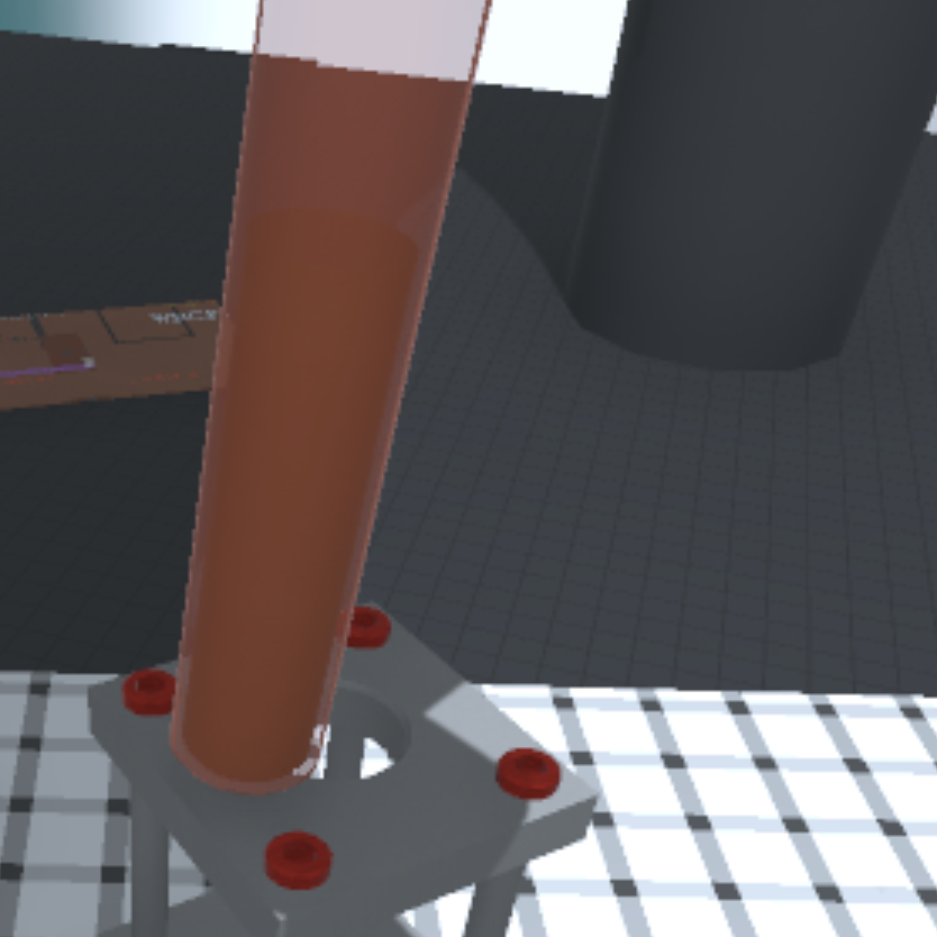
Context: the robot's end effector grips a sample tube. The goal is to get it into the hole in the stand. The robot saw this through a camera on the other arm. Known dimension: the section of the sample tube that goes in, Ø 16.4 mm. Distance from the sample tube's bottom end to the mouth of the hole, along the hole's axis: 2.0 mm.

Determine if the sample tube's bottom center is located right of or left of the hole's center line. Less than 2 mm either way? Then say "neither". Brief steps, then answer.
Bottom at [243, 750], hole at [329, 726]
Gap along the axis ≈ 2.0 mm
Pushed straight in, it lands at [242, 764]
Its miss has a component of 81.8 px left
Scale that way ≈ 9.0 px/mm
Offset = 81.8 / 9.0 = 9.1 mm
=> Left
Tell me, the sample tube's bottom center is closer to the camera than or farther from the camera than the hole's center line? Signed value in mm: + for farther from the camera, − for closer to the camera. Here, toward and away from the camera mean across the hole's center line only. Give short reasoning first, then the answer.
Bottom at [243, 750], hole at [329, 726]
Gap along the axis ≈ 2.0 mm
Pushed straight in, it lands at [242, 764]
Its miss has a component of 46.4 px closer to the camera
Scale that way ≈ 5.59 px/mm
Offset = 46.4 / 5.59 = 8.3 mm
=> -8.3
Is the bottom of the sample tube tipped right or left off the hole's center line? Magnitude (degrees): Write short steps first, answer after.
Bottom at [243, 750]
50 mm back along its center line: [326, 273]
If it were straight, that would be at [279, 270]
The difference has a component of 47.8 px right
At about 12.3 px/mm, that's 47.8 / 12.3 = 3.9 mm
Its tail end leans asin(3.9 / 50) = 4° that way, so its bottom points left
=> 4° left
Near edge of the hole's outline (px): [325, 775]
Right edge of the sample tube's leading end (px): [311, 761]
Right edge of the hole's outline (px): [406, 733]
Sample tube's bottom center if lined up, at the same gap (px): [330, 712]
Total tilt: 4°
